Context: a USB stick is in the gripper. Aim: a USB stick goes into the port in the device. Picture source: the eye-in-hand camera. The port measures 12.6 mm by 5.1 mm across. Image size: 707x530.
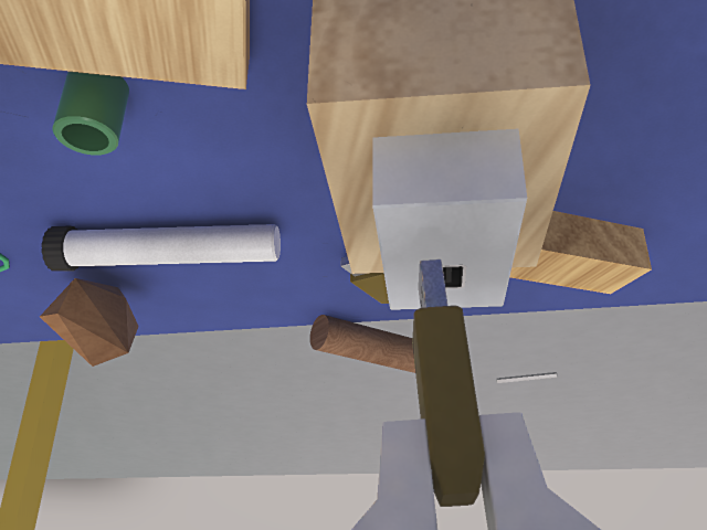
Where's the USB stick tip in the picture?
(429, 273)

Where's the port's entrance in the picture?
(452, 277)

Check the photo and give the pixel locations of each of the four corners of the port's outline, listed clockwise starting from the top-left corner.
(442, 266), (463, 266), (461, 287), (442, 287)

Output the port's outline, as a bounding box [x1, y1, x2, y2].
[442, 266, 463, 287]

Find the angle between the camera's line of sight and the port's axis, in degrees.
65

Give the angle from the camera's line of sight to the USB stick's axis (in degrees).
61

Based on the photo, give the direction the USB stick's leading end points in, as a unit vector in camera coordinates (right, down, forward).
[-0.05, -0.86, 0.51]

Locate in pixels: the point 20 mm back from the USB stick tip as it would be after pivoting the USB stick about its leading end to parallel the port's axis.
(433, 363)

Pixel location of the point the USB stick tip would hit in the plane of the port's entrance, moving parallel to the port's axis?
(427, 226)

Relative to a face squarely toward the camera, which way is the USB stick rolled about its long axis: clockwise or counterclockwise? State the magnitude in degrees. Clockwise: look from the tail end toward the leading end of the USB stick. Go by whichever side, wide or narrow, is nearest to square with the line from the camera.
6 degrees clockwise

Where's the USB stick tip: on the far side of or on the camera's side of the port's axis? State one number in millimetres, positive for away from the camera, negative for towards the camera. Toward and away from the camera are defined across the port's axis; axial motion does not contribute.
-27

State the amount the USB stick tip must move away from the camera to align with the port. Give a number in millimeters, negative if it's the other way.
27

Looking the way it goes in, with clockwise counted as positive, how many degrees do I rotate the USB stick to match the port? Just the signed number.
-3

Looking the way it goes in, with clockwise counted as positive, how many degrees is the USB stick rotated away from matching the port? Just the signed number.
+3

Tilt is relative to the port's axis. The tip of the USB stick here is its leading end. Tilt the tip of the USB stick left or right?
Right

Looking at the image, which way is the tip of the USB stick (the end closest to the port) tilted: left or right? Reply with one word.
left

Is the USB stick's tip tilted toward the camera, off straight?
No.

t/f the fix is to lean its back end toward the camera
false
